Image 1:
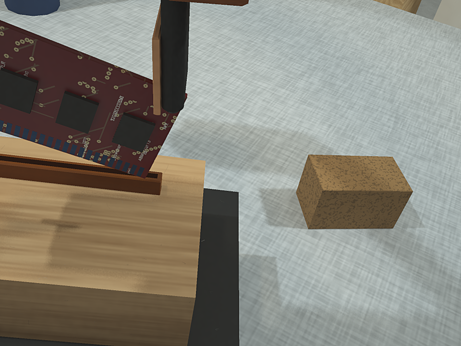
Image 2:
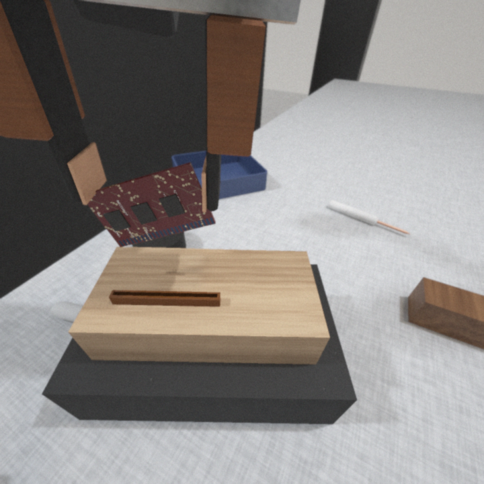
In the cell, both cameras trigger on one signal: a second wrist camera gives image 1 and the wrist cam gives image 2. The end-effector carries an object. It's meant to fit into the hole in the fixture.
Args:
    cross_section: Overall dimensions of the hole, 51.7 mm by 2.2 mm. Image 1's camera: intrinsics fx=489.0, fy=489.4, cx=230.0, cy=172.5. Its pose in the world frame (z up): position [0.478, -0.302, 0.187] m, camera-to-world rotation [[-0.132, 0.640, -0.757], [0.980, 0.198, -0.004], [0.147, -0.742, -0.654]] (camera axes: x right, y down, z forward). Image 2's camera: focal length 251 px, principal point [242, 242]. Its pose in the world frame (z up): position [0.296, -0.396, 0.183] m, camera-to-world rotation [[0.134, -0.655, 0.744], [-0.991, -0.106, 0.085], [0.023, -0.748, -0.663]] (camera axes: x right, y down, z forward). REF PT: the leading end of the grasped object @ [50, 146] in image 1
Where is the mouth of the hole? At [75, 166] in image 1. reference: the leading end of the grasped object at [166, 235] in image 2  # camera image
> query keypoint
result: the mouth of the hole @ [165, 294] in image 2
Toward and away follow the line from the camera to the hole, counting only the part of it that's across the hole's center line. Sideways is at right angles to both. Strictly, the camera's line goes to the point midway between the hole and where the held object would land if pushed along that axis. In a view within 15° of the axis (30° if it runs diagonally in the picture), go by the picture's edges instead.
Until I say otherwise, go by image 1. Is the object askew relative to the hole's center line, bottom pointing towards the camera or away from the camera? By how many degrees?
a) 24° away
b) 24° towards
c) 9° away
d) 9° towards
c
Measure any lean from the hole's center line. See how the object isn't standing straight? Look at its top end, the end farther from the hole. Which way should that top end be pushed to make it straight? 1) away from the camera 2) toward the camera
1
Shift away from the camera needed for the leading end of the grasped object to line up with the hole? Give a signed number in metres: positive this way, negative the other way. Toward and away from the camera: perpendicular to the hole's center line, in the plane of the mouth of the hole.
0.0173
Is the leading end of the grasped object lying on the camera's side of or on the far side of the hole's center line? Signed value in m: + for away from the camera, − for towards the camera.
-0.0173
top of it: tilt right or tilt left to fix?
left
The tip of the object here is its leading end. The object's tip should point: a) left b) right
b
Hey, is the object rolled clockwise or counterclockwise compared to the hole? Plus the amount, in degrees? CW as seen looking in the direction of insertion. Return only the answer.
1° counterclockwise
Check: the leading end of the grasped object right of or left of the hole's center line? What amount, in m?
0.0062 m left
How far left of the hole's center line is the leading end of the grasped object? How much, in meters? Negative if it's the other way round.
0.0062
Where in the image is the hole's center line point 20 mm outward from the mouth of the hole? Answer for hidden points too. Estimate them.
[71, 114]
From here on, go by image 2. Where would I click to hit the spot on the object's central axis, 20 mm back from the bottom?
[146, 200]
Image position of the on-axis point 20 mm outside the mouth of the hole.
[157, 266]
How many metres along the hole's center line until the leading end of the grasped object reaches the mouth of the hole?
0.0229 m
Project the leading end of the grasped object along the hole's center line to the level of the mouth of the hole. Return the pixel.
[174, 267]
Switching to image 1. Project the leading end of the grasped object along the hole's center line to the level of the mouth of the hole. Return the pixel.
[58, 208]
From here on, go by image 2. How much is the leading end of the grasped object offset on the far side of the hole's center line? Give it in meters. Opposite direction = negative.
0.0167
